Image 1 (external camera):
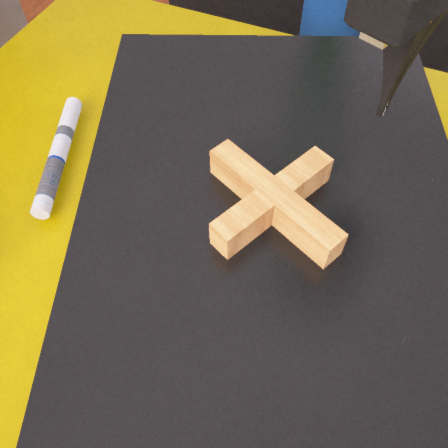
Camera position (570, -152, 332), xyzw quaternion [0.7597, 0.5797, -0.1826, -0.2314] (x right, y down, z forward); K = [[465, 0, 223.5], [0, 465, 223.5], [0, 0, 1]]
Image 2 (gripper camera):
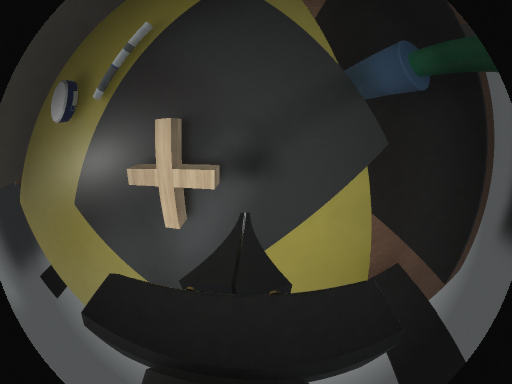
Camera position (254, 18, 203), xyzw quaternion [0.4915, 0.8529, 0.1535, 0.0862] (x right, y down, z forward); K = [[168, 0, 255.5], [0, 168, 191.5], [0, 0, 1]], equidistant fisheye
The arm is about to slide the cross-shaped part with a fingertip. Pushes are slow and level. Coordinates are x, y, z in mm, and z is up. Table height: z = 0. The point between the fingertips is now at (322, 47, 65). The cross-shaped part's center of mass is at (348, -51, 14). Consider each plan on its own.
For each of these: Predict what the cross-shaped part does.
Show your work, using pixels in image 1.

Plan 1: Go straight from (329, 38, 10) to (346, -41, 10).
Center of mass: (273, 200)
Path: (359, 166) to (283, 198)
The line of the push goes through the center of mass.
The fingertip meets that side 75° from head-on, so it slides along it, and the force ends up right of the center of mass.
That turns it counterclockwise.
Answer: It slides, and turns counterclockwise by about 10° (seen from above).

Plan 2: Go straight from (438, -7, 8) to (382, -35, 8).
Center of mass: (273, 200)
Path: (364, 282) to (304, 232)
Looking along the push, its line passes 1 mm left of the center of mass.
That leaves almost no lever to turn it.
Answer: It slides along with almost no turn.

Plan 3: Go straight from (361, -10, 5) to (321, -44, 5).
Center of mass: (273, 200)
Path: (321, 208) to (270, 182)
Looking along the push, its line passes 23 mm right of the center of mass.
Pushing on the right turns it counterclockwise.
Answer: It slides, and turns counterclockwise by about 25° (seen from above).
